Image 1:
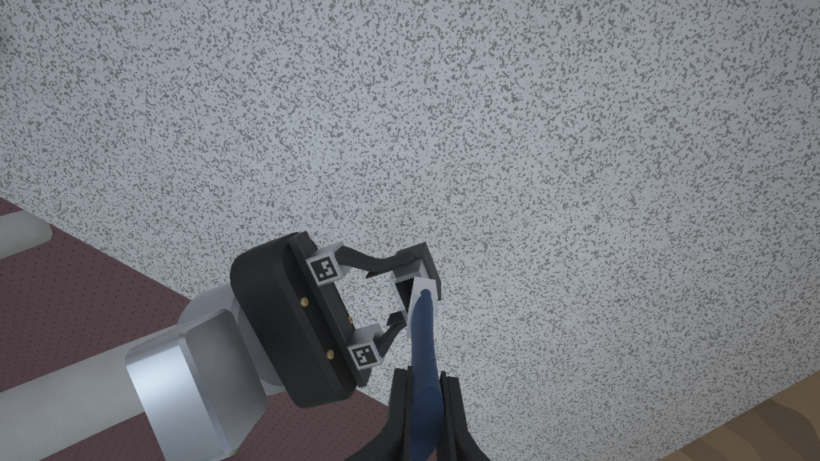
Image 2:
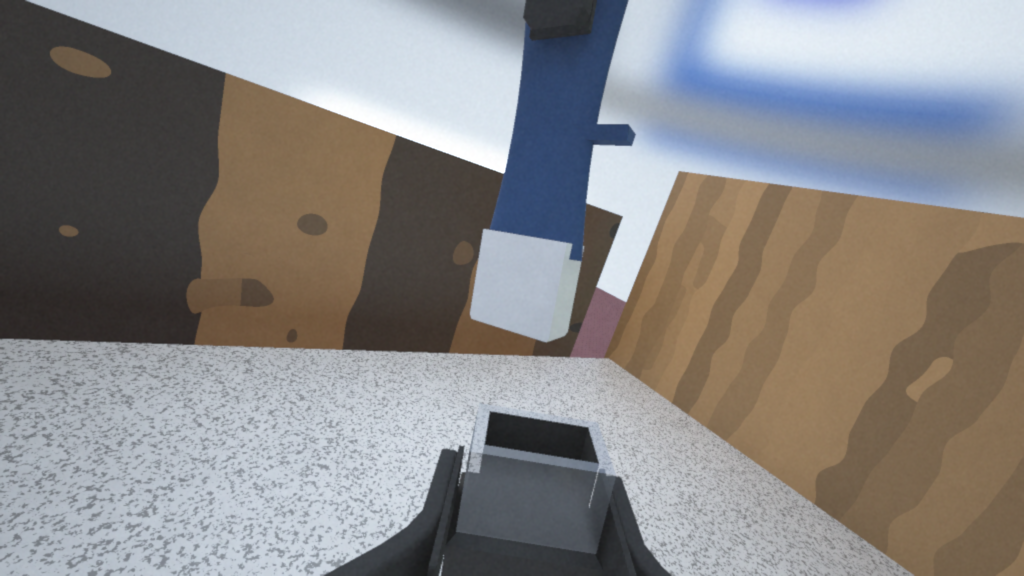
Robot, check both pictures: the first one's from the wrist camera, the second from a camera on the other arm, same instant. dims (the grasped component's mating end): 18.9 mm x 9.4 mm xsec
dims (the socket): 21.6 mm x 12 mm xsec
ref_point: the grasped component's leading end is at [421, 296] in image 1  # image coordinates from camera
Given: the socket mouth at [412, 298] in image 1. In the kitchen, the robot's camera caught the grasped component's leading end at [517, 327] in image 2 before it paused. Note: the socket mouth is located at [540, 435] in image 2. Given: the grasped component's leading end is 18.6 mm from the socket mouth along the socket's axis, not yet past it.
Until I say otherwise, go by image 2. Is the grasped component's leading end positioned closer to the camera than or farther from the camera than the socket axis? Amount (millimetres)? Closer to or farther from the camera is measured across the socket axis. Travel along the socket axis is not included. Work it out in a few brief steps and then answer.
Image 2: tip at [517, 327], socket at [540, 435]
Image 1: tip at [421, 296], socket at [412, 298]
Let g be the gap along the axis, d the offset away from image 2's camera, and s the offset to the right in image 2
s ≈ -8.8 mm
In image 2 it looks 19.8 mm out along the axis: 0.85 g + 0.53 d + 0.03 s = 19.8
In image 1 it looks 3.6 mm across the axis (right is positive): 0.9 d + 0.43 s = 3.6
Solving: g = 18.5 mm, d = 8.2 mm
Final answer: farther, 8.2 mm

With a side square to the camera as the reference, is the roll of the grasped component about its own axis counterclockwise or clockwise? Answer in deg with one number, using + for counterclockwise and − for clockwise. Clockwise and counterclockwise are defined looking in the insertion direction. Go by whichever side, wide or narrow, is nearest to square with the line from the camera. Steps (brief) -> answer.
Across its tip, its midline runs from [483, 316] to [555, 339]
Square to the camera, that would run from [476, 319] to [559, 334]
So it's rolled about 28° clockwise
Final answer: -28

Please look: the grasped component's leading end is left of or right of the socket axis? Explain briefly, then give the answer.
Tip at [517, 327], socket at [540, 435]
Gap along the axis ≈ 18.6 mm
Pushed straight in, it lands at [503, 406]
Its miss has a component of 41.6 px left
Scale that way ≈ 4.74 px/mm
Offset = 41.6 / 4.74 = 8.8 mm
Final answer: left

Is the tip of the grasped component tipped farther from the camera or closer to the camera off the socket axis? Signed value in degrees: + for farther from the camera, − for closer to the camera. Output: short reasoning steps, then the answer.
Tip at [517, 327]
50 mm back along its center line: [561, 81]
If it were straight, that would be at [562, 73]
The difference has a component of 7.1 px farther from the camera
At about 1.78 px/mm, that's 7.1 / 1.78 = 4.0 mm
Its rear end leans asin(4.0 / 50) = 5° that way, so its tip points closer to the camera
Final answer: -5

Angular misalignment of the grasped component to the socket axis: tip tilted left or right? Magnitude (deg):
0°

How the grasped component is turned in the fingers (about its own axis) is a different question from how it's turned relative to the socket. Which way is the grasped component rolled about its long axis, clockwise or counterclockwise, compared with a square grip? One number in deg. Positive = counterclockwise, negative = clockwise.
0

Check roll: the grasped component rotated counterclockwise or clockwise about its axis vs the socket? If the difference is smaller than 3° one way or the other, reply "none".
clockwise
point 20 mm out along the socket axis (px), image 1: [408, 318]
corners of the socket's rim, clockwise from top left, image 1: [394, 283], [416, 276], [430, 312], [409, 319]
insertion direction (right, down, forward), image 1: [0.10, -0.25, 0.96]
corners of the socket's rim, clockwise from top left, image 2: [489, 411], [588, 427], [599, 463], [484, 444]
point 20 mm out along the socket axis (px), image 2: [559, 342]
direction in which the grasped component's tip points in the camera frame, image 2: [-0.17, 0.98, 0.13]
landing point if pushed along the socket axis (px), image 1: [423, 279]
